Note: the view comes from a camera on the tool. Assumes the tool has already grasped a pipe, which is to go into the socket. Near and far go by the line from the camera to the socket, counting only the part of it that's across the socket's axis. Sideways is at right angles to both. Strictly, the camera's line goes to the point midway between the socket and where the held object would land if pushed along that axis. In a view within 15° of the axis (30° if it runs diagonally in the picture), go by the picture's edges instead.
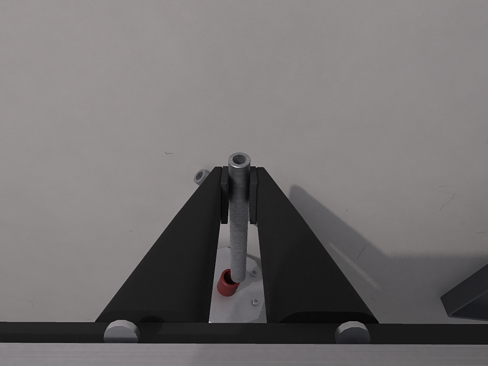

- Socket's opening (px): (231, 277)
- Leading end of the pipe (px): (238, 275)
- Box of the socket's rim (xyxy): [223, 270, 238, 284]
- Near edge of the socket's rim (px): (228, 283)
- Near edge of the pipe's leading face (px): (235, 282)
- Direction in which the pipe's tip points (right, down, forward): [-0.02, 0.68, 0.74]
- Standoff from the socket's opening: 4.1 mm
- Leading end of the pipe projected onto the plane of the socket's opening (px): (236, 279)

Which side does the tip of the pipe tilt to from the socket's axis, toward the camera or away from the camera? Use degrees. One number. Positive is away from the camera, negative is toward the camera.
7

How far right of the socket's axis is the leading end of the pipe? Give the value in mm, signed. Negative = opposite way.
2.9

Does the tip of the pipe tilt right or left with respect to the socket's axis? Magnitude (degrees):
Right, 12°
